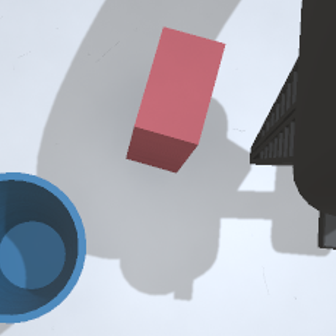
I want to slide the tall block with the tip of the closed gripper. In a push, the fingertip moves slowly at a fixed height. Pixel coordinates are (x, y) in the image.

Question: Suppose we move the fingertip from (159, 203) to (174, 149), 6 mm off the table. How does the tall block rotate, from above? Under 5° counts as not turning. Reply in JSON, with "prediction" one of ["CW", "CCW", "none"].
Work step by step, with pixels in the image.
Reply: In the image, it goes mostly up.
The center of mass is at (170, 107). Projected to the push's height, it's at (163, 122).
The push's line passes right of the center of mass.
Pushing up, right of the center of mass, turns it counterclockwise.
Answer: {"prediction": "CCW"}
